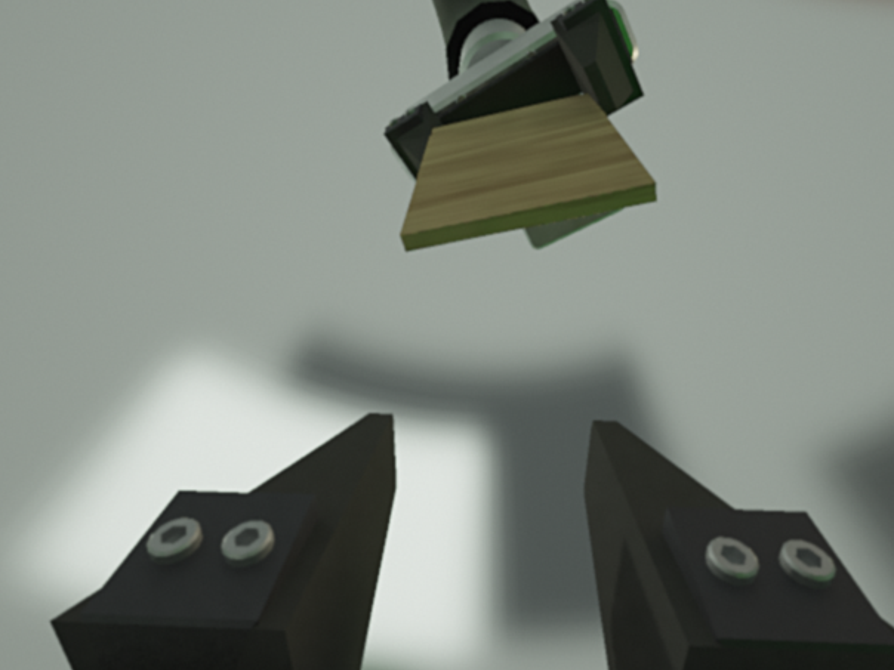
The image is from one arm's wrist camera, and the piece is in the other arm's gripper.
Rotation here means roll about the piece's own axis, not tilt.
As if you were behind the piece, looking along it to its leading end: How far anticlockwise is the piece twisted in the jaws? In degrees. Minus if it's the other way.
+18
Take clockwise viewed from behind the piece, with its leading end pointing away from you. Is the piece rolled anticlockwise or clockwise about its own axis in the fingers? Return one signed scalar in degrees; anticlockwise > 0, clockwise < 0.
+18
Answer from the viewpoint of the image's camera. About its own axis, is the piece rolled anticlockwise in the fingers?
No
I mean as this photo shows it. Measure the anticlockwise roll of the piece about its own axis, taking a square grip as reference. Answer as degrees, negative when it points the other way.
-18
